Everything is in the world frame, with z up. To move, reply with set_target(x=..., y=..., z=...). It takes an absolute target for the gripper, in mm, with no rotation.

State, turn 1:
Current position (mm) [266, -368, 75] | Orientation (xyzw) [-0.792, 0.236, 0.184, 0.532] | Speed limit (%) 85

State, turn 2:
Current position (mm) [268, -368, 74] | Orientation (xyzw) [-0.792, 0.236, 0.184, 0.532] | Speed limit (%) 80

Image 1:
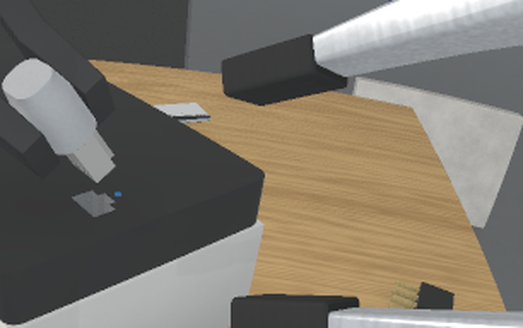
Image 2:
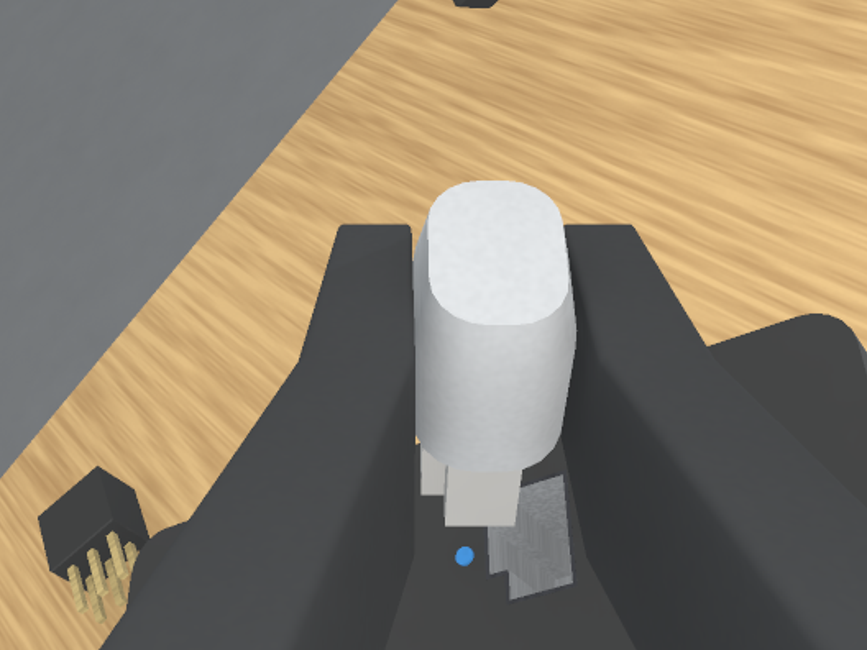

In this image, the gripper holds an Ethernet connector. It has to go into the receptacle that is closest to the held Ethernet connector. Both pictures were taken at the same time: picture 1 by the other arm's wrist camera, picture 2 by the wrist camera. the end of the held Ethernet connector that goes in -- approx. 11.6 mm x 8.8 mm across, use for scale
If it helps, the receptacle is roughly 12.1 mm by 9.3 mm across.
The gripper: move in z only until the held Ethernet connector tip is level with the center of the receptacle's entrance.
set_target(x=268, y=-368, z=61)
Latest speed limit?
80%
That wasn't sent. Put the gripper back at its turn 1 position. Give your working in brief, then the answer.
Now at [268, -368, 74]
Move by [-2, 0, 1]
x: 268 - 2 = 266
y: -368 + 0 = -368
z: 74 + 1 = 75
So: set_target(x=266, y=-368, z=75)
